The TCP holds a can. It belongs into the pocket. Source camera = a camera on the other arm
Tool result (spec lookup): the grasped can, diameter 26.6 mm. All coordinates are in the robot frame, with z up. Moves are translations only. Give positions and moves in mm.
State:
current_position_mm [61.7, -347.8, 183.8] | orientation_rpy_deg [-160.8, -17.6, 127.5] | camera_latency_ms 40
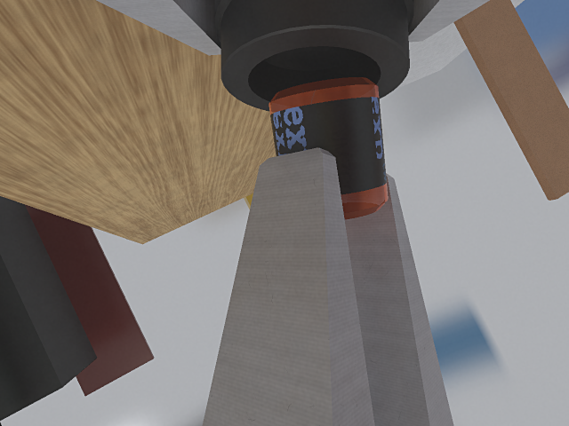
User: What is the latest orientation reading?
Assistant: [-160.8, -17.6, 127.5]
